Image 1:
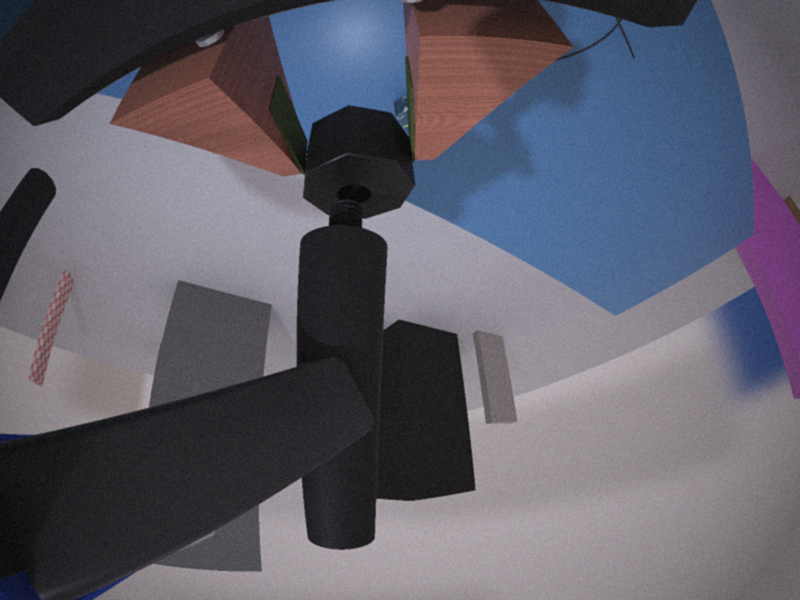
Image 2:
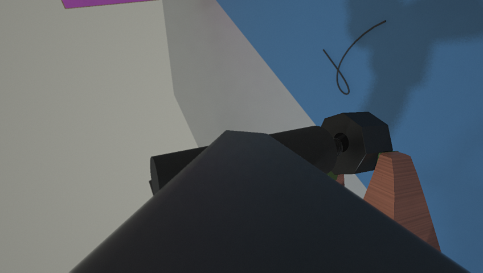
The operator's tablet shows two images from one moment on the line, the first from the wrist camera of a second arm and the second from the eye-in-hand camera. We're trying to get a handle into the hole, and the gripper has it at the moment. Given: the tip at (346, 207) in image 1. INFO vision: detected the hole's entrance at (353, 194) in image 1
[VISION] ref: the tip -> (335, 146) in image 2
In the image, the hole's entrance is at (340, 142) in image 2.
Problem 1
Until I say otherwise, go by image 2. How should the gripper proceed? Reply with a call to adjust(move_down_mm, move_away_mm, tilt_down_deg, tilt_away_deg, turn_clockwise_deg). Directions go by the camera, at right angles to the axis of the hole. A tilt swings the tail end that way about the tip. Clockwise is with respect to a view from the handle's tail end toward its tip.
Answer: adjust(-2.0, 1.3, -3, 2, 0)
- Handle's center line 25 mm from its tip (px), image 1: (341, 288)
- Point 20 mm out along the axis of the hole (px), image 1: (354, 254)
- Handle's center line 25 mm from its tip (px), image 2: (297, 153)
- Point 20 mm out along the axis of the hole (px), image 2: (311, 145)
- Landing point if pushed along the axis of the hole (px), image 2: (343, 145)
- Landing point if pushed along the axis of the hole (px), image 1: (346, 192)
